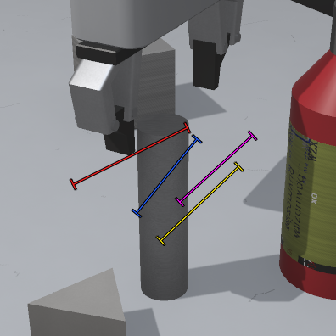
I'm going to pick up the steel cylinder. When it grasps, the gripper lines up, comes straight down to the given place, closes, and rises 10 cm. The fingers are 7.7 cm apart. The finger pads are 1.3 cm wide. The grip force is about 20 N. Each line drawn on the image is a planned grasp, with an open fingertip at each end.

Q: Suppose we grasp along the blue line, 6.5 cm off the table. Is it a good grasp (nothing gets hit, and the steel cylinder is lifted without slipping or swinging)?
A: Yes
